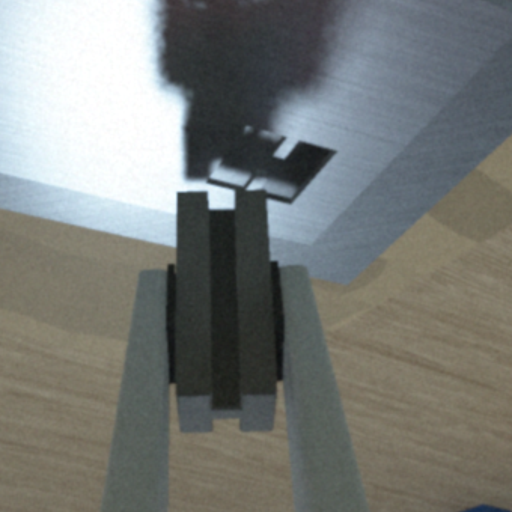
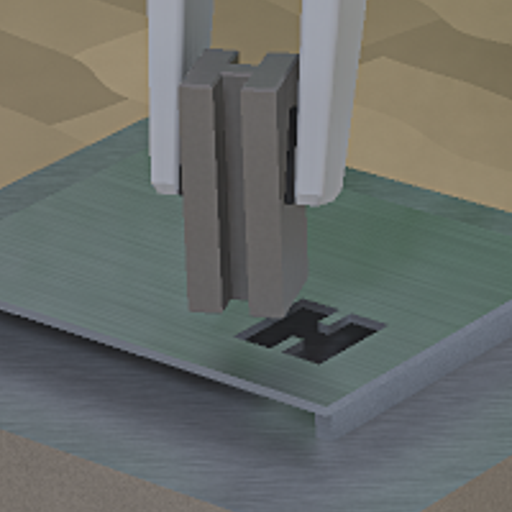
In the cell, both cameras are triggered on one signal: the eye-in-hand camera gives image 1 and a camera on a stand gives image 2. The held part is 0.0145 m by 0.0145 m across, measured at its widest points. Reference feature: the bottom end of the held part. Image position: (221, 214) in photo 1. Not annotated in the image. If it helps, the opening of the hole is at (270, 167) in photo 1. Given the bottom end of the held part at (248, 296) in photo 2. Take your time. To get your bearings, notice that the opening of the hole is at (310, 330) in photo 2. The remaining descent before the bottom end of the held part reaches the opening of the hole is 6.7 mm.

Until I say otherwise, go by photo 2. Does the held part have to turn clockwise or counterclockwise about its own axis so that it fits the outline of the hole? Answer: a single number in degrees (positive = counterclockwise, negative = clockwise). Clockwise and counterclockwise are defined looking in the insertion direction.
-25
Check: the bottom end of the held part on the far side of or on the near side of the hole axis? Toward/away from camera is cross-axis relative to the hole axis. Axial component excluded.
Near side
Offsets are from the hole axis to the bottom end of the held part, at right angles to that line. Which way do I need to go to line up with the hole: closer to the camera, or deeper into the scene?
Deeper into the scene.
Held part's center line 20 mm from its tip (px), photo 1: (224, 319)
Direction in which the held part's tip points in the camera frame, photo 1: [-0.01, -0.86, 0.51]
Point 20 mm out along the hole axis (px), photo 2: (306, 207)
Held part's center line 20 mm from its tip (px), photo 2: (243, 171)
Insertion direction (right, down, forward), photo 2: [0.06, 0.89, 0.46]
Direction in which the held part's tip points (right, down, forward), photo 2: [0.06, 0.89, 0.46]
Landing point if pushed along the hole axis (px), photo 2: (250, 337)
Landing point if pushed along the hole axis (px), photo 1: (220, 181)
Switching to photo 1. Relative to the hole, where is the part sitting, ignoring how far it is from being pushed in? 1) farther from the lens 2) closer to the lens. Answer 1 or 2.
1
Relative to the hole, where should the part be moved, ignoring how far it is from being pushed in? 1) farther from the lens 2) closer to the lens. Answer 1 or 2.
2
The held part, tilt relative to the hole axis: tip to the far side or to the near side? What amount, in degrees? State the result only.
0°
